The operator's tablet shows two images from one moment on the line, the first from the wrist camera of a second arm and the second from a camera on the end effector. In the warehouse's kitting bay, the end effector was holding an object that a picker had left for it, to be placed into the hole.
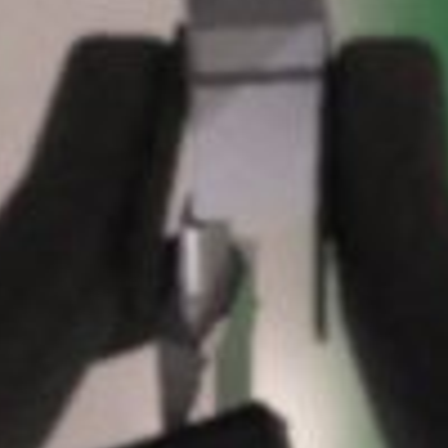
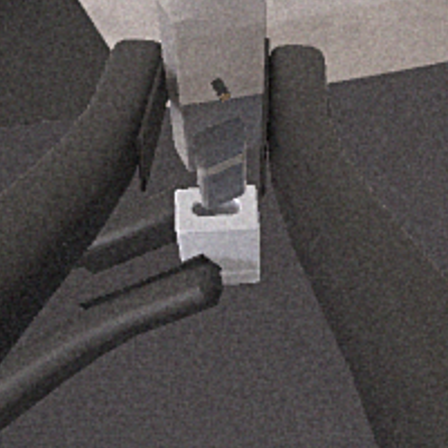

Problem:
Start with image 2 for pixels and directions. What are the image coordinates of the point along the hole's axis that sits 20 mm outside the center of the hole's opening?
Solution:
(210, 142)
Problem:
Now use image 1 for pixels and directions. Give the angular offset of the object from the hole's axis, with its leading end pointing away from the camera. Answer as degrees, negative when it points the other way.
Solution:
0
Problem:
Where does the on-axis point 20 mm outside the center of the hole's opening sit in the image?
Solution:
(242, 277)
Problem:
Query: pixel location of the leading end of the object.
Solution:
(205, 191)
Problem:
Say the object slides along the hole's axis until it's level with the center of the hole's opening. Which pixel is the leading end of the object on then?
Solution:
(204, 130)
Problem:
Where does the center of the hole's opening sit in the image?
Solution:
(245, 142)
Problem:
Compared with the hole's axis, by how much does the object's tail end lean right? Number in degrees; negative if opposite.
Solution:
0
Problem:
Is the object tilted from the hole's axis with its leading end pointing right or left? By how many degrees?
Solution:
0 degrees
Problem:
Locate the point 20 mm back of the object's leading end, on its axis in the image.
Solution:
(206, 314)
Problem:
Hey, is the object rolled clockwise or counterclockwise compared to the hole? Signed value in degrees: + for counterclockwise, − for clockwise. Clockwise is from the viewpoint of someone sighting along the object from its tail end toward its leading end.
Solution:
23
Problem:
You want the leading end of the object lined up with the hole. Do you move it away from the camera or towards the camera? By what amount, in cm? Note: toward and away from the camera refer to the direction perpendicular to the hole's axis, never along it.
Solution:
0.11 cm towards
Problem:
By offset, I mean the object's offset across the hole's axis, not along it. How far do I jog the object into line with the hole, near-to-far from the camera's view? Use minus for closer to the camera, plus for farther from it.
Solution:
-1.1 mm
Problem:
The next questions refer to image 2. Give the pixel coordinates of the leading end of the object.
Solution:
(223, 196)
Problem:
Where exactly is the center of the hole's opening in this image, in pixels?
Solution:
(216, 207)
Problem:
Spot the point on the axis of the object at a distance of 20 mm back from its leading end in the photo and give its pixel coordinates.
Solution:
(218, 125)
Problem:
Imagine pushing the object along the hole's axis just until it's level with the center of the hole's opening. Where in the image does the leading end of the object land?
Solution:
(225, 222)
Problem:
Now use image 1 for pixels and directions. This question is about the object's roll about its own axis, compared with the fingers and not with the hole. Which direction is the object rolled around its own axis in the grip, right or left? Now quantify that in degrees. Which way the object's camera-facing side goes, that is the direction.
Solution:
30 degrees left
